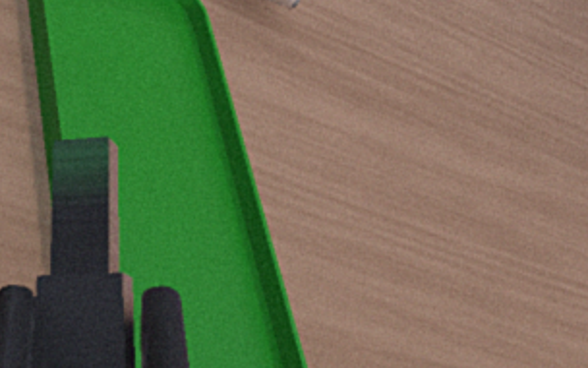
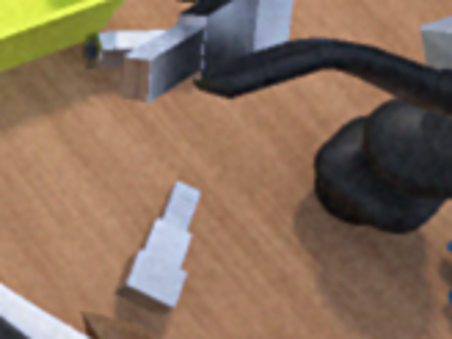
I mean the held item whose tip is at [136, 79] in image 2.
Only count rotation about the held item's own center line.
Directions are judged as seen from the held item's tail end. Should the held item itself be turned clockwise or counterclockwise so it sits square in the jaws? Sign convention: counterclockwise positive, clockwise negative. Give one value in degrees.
-17
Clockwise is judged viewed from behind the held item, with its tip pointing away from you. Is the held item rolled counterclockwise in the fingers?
Yes
